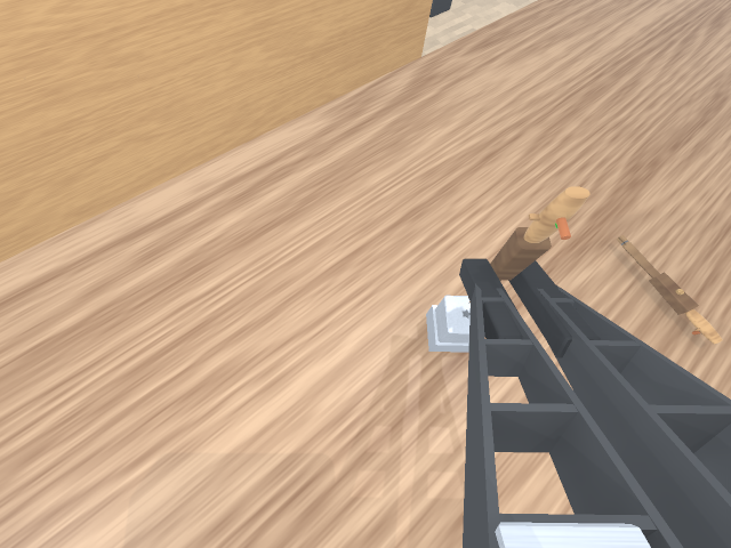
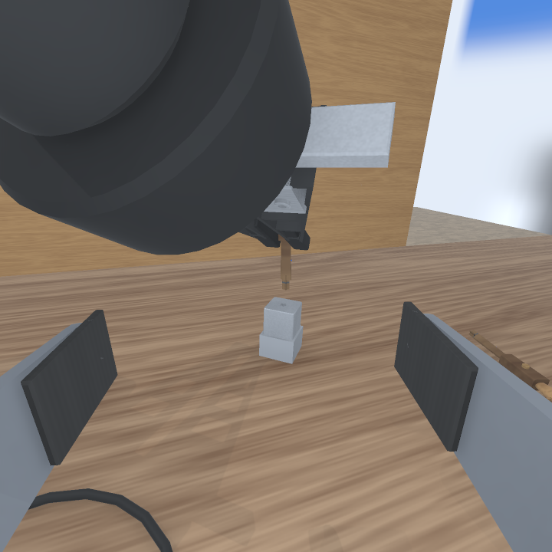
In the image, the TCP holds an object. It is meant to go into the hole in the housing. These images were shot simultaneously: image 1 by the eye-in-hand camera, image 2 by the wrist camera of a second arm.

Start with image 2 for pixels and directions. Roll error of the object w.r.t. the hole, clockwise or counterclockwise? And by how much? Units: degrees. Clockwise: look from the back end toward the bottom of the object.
Unclear from this view: probably between 8.0° clockwise and 23.0° counterclockwise. A closer look or another angle would help.

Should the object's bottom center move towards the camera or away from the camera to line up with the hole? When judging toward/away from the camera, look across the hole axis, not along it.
towards

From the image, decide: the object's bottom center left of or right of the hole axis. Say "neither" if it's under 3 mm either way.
neither

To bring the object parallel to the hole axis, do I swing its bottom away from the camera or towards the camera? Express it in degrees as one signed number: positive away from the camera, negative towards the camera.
-1.2

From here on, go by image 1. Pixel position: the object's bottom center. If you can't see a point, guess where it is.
(472, 300)

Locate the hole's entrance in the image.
(466, 314)

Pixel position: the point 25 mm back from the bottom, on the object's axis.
(496, 276)

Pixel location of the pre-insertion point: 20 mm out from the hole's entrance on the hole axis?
(484, 296)

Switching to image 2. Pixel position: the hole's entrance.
(283, 304)

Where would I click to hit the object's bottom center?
(285, 288)

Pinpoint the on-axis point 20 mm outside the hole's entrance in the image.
(285, 271)

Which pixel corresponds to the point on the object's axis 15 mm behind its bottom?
(285, 263)

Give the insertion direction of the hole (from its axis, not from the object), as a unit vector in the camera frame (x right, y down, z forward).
[-0.03, 0.93, 0.36]

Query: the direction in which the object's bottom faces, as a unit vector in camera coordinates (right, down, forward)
[0.02, 0.93, 0.37]

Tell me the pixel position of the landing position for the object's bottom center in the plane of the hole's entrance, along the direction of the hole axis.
(285, 302)

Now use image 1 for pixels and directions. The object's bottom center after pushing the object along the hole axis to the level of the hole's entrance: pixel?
(465, 307)

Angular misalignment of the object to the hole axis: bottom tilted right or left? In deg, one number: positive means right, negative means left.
+2.4
